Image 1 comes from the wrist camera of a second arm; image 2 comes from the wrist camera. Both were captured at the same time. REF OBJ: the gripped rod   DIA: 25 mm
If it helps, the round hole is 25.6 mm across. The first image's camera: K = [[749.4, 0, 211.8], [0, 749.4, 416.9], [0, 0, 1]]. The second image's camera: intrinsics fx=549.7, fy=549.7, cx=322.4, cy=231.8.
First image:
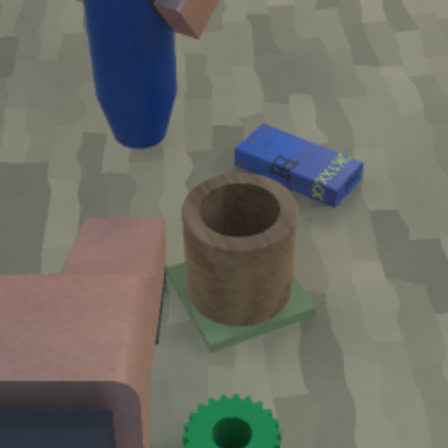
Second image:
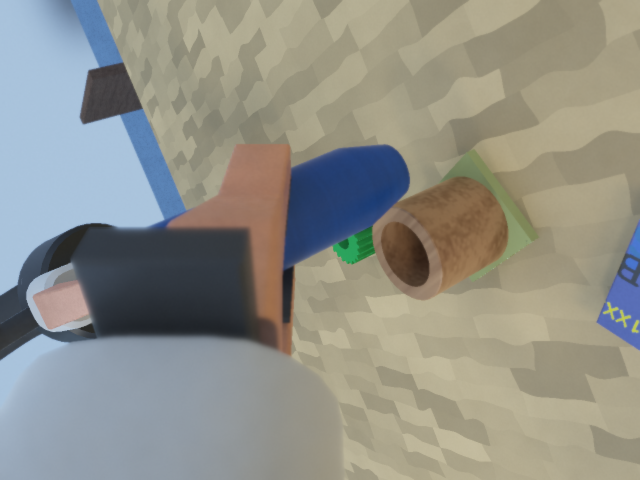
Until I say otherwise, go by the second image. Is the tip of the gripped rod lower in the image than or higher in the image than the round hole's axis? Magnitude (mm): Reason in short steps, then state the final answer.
Leading end at [390, 170], round hole at [404, 254]
Gap along the axis ≈ 11.5 mm
Pushed straight in, it lands at [417, 159]
Its miss has a component of 79.9 px toward the top of the picture
Scale that way ≈ 2.94 px/mm
Offset = 79.9 / 2.94 = 27.2 mm
So: higher, 27.2 mm
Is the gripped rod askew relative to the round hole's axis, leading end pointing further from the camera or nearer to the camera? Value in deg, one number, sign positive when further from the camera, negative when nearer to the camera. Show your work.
If it were straight, the gripped rod would be seen about 53° from end-on
It's seen about 55° from end-on
Its back end leans 55 - 53 = 2° further from the camera, so its leading end points nearer to the camera
So: -2
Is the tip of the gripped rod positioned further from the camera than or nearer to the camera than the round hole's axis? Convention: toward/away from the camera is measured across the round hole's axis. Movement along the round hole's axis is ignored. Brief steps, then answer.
The second image: leading end at [390, 170], round hole at [404, 254]
The first image: leading end at [139, 132], round hole at [239, 209]
Let g be the gap along the axis, d the offset away from the second image's camera, and s the offset downward in the second image
s ≈ -27.2 mm
In the second image it looks -8.3 mm out along the axis: 0.83 g + 0.56 d + 0.05 s = -8.3
In the first image it looks 24.3 mm out along the axis: 0.77 g - 0.63 d + 0.12 s = 24.3
Solving: g = 11.6 mm, d = -29.6 mm
So: nearer
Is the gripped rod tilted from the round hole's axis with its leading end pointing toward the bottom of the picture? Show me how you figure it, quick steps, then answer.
Leading end at [390, 170]
30 mm back along its center line: [311, 207]
If it were straight, that would be at [310, 203]
The difference has a component of 3.1 px toward the bottom of the picture
At about 3.53 px/mm, that's 3.1 / 3.53 = 0.9 mm
Its back end leans asin(0.9 / 30) = 2° that way, so its leading end points toward the top of the picture
So: no
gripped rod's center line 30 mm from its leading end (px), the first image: [132, 42]
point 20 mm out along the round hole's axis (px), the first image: [239, 155]
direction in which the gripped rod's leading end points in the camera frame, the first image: [-0.01, 0.55, 0.84]
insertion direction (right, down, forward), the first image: [0.03, 0.57, 0.82]
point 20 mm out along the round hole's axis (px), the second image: [361, 276]
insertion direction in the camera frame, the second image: [0.81, -0.36, 0.46]
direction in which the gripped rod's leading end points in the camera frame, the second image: [0.81, -0.39, 0.44]
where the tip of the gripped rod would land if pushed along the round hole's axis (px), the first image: [143, 162]
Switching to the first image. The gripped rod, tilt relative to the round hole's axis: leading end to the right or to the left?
left
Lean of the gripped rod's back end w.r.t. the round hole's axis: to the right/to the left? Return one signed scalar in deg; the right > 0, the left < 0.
2
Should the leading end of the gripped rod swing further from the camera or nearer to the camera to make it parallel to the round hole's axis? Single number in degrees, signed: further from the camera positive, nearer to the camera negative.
-1
